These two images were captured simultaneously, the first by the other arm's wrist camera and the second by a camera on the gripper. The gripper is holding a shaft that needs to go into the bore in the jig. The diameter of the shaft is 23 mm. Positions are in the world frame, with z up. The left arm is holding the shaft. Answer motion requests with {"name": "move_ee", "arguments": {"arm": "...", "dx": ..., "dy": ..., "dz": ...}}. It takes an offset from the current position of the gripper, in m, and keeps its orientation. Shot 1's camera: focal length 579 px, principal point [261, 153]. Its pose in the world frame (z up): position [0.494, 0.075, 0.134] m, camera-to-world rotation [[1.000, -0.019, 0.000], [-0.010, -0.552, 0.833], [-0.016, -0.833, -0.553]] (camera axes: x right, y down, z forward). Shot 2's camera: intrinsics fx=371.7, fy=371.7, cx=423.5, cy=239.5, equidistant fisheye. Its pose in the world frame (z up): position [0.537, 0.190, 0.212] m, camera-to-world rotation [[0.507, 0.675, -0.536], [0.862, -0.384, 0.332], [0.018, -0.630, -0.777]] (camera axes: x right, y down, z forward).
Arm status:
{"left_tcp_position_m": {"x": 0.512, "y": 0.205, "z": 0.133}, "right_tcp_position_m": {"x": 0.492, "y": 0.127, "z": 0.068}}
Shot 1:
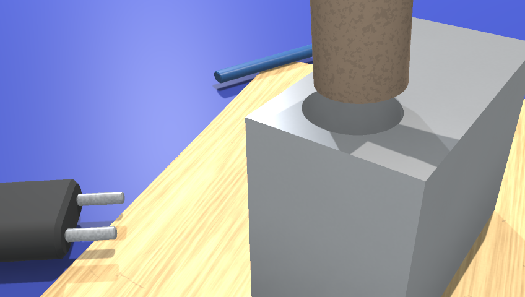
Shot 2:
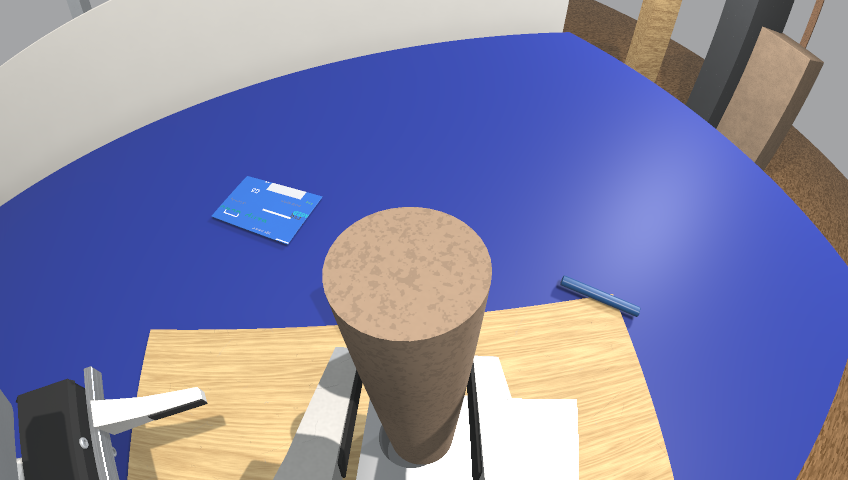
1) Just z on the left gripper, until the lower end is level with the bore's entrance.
{"name": "move_ee", "arguments": {"arm": "left", "dx": 0.000, "dy": 0.000, "dz": -0.006}}
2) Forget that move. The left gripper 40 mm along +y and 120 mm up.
{"name": "move_ee", "arguments": {"arm": "left", "dx": 0.000, "dy": 0.040, "dz": 0.120}}
